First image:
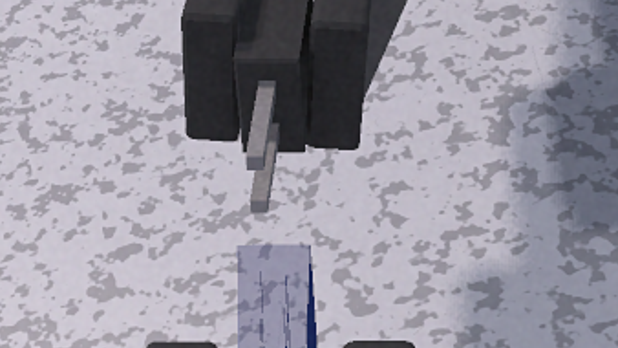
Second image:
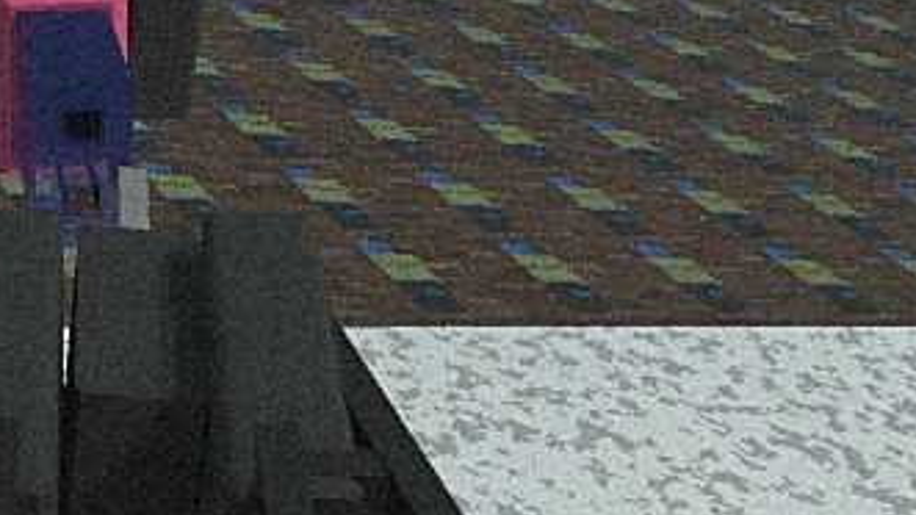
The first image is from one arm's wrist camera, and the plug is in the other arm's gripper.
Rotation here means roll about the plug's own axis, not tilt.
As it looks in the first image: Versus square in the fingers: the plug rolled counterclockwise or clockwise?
counterclockwise
